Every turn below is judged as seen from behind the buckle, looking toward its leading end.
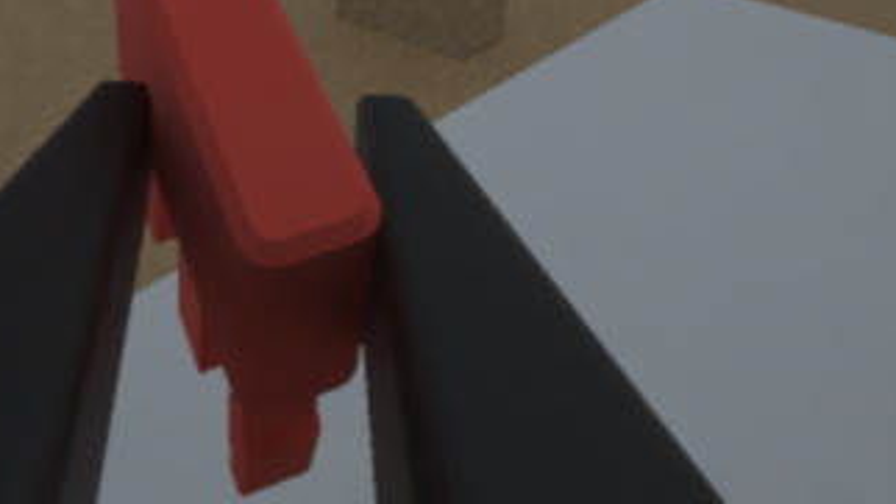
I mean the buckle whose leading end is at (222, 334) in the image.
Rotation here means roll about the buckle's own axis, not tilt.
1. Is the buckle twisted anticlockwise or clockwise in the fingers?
Anticlockwise
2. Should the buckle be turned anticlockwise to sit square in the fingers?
No
